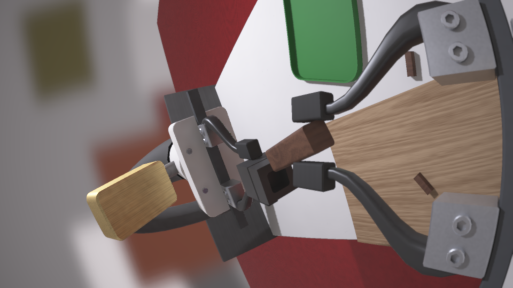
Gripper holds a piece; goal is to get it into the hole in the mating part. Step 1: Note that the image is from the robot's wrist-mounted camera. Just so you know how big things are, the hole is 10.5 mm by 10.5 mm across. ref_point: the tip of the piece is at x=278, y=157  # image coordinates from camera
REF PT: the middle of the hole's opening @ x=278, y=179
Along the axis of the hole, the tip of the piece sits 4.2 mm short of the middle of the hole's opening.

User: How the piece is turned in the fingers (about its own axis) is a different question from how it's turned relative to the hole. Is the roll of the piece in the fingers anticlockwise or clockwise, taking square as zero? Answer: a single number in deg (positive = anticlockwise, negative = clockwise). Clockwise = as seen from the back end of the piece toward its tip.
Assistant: 19
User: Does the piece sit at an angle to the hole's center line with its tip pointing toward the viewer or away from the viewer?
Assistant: Away
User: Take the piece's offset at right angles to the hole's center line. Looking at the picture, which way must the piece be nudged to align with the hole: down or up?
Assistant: Down
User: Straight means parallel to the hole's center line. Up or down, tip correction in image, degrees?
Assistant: Up 15°
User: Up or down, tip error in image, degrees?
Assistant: Down 15°
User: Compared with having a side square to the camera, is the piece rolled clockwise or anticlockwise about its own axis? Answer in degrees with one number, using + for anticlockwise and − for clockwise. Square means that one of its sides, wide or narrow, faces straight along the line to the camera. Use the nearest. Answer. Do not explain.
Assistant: -3
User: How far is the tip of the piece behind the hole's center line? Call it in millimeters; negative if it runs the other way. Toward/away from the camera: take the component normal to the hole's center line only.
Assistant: -5
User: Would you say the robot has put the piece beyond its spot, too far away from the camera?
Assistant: No
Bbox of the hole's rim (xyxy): [266, 164, 290, 194]
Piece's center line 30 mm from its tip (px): x=316, y=136
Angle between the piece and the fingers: 20 deg
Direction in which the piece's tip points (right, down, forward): [-0.35, 0.28, 0.89]
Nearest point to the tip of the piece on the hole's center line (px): x=283, y=180
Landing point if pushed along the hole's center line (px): x=273, y=157
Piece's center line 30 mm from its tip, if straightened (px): x=327, y=162
